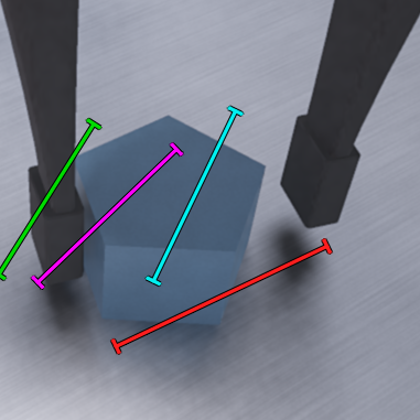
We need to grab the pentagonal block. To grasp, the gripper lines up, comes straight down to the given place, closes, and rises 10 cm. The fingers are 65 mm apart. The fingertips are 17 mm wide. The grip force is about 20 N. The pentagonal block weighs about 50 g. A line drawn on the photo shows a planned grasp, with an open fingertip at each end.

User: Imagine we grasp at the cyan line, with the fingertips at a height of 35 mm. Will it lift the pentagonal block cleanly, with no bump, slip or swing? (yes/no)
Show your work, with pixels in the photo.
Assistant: Open fingertips: [153, 280] and [235, 110]
Way in: clear.
Between the pads: nothing. They close 4 mm short of it.
Answer: no
